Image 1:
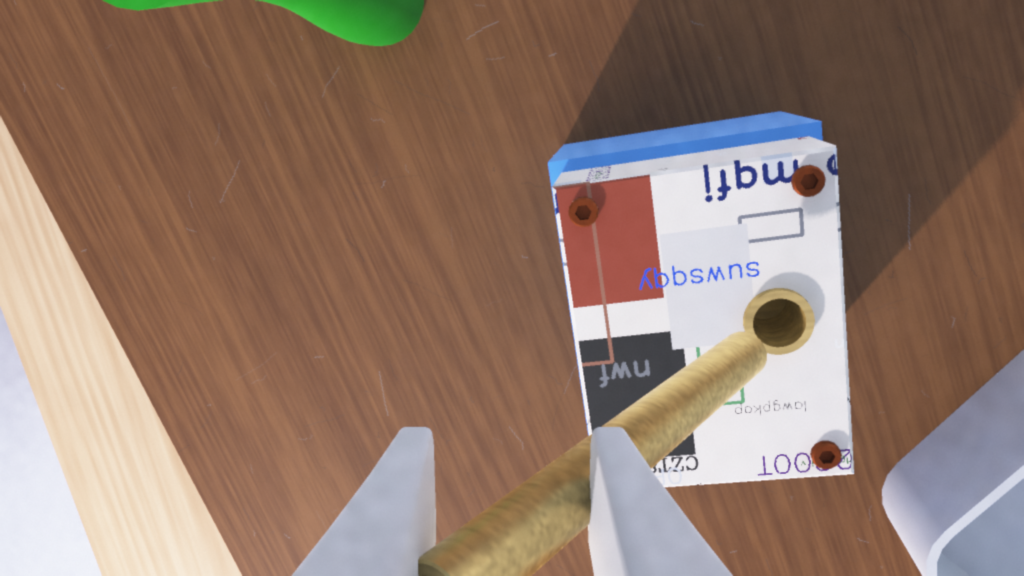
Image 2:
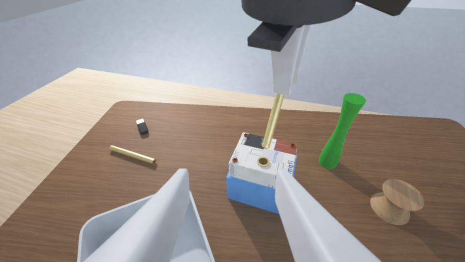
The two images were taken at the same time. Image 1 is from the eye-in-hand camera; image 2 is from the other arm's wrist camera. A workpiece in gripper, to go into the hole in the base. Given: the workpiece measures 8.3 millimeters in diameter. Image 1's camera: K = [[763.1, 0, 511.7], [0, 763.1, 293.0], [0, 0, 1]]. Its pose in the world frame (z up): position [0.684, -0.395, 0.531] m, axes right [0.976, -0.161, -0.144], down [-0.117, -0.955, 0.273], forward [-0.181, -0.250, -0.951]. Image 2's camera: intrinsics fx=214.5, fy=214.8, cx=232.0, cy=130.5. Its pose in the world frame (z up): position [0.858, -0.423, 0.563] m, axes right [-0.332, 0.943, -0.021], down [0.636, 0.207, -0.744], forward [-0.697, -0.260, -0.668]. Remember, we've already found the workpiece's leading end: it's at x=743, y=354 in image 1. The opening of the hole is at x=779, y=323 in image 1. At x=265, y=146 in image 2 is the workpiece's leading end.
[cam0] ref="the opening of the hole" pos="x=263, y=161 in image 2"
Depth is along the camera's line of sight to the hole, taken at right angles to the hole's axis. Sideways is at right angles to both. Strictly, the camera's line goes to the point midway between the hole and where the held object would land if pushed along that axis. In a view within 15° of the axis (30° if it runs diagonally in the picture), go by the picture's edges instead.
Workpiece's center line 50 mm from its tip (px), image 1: x=603, y=466
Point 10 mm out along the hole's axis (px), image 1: x=789, y=340
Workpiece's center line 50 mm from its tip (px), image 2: x=278, y=100
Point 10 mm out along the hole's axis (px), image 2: x=264, y=154
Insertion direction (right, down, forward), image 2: [0.02, 0.74, 0.67]
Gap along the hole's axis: 13.6 mm
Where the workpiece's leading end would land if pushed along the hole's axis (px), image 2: x=264, y=155
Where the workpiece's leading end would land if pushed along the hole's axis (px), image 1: x=733, y=329

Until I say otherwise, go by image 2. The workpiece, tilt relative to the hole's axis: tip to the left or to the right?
Left

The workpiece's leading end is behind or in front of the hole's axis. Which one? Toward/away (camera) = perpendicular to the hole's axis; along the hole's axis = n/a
Behind

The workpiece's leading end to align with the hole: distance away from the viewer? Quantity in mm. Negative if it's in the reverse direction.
-8.6

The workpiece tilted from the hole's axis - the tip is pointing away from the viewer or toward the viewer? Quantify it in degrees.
Toward, 27°

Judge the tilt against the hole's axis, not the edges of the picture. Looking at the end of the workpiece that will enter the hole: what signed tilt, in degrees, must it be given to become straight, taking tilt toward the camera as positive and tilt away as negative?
-27°
